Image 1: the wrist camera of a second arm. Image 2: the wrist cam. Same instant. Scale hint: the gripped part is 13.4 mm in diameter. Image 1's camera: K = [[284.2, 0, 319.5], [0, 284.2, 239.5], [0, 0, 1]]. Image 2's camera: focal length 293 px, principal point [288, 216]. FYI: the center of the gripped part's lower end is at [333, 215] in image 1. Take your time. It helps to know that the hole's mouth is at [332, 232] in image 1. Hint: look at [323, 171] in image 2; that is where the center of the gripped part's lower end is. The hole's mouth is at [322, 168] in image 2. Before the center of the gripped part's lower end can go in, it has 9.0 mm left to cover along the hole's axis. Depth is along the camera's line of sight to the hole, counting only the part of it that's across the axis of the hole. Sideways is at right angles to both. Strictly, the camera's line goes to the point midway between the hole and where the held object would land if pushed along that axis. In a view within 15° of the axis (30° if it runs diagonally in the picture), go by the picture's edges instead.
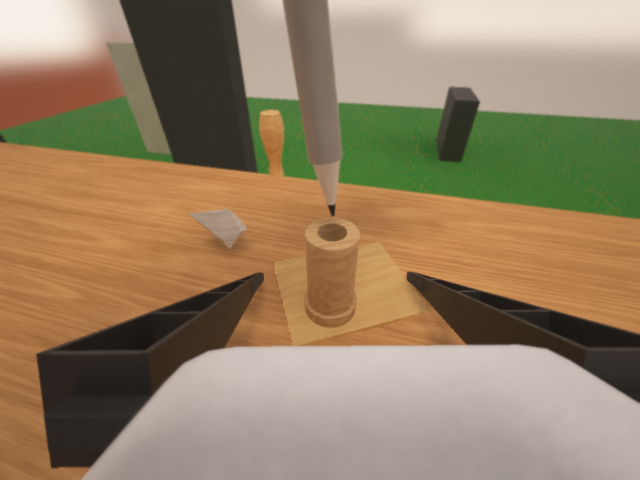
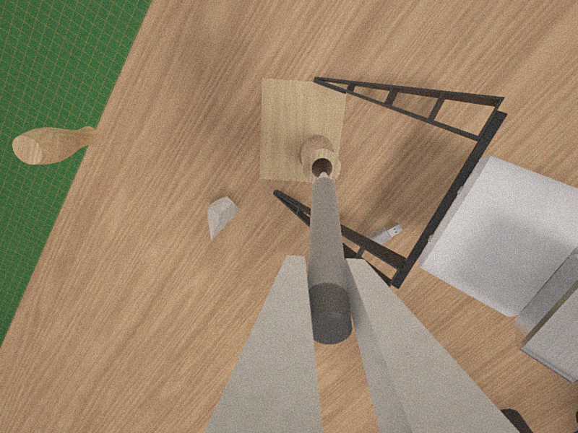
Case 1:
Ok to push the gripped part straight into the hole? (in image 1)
No. Tilt the gripped part's back end 8° right, pivoting on its leading end. Then push it straight in.

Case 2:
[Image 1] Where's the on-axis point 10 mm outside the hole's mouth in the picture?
[332, 213]

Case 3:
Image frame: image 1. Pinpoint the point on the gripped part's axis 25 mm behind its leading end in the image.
[326, 161]

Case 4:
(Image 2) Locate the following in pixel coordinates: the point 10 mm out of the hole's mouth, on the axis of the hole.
[323, 172]

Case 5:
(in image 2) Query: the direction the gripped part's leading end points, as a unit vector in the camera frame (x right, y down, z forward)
[0.09, -0.49, 0.87]

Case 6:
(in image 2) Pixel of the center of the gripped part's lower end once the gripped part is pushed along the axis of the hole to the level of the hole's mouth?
[322, 168]

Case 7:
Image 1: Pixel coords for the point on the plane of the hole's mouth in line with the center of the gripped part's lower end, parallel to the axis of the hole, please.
[332, 232]

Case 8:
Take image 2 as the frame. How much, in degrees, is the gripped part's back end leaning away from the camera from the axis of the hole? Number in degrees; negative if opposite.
+4

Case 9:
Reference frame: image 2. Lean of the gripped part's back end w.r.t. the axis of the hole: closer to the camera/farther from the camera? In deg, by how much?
4° farther
